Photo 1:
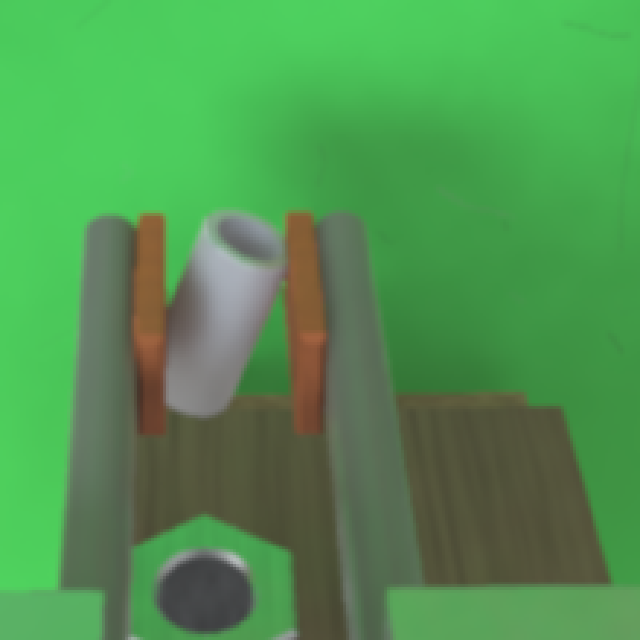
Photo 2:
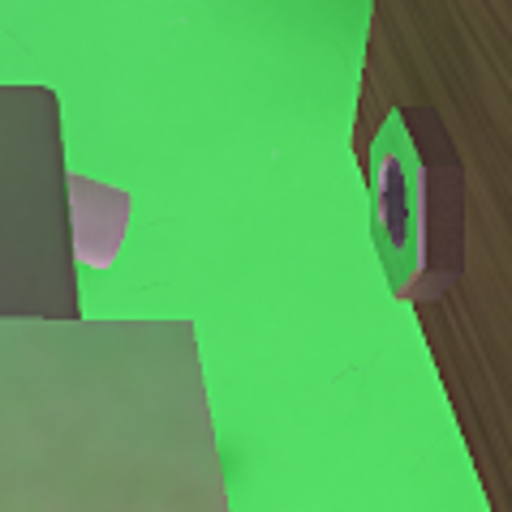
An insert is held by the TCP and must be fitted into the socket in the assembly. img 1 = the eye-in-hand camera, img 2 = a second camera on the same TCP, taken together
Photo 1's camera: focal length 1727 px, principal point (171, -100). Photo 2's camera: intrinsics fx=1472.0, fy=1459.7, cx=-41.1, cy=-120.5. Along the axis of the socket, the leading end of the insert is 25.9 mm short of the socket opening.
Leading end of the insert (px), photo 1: (185, 382)
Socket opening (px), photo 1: (205, 590)
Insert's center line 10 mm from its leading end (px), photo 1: (229, 283)
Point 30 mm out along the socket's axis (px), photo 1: (203, 322)
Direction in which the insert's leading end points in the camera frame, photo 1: [-0.34, 0.87, 0.36]
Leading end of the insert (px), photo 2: (114, 229)
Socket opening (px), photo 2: (392, 203)
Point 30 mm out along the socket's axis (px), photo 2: (68, 200)
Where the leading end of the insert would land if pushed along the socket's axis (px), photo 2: (396, 231)
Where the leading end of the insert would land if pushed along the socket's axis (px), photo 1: (189, 612)

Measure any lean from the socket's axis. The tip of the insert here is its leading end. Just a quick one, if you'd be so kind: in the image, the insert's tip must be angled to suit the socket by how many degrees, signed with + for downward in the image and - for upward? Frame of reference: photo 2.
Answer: -18.3°

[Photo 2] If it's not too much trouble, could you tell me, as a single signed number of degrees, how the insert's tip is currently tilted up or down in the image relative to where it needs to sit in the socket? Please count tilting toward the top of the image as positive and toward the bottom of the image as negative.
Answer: -18.3°

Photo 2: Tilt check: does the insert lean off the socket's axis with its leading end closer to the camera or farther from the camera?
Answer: Farther

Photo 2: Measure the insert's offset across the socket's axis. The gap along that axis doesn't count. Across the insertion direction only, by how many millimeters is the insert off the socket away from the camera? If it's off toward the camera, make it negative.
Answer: -0.8 mm

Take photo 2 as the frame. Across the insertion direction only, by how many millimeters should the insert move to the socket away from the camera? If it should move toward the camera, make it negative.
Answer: +0.8 mm
